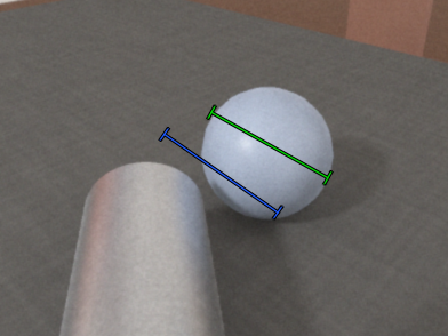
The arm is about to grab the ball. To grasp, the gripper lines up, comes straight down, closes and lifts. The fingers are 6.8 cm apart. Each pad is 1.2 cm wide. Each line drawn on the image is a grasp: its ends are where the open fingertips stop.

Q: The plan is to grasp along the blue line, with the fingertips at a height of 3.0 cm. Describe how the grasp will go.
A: It slips out as the fingers close.
